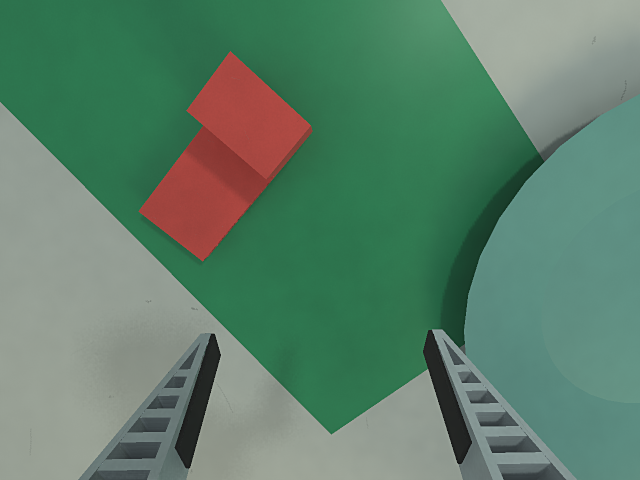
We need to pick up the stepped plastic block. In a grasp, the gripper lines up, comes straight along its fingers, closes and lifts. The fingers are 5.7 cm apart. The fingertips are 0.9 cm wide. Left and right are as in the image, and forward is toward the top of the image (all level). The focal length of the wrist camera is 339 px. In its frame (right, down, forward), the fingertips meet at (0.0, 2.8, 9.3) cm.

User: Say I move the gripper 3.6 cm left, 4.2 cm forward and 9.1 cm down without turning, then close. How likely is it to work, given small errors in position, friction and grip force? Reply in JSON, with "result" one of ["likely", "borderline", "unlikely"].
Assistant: {"result": "unlikely"}

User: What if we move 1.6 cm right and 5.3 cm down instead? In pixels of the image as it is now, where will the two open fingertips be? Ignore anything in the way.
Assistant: (291, 276) and (424, 273)

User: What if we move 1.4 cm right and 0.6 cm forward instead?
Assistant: (267, 325) and (477, 322)

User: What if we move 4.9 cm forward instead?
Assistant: (202, 162) and (441, 158)

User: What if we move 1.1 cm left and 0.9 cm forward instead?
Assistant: (173, 313) and (386, 310)

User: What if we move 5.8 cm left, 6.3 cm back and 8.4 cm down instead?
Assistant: (166, 362) and (268, 361)

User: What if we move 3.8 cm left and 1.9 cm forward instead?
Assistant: (68, 280) and (287, 277)

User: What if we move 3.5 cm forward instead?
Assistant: (207, 217) and (436, 213)
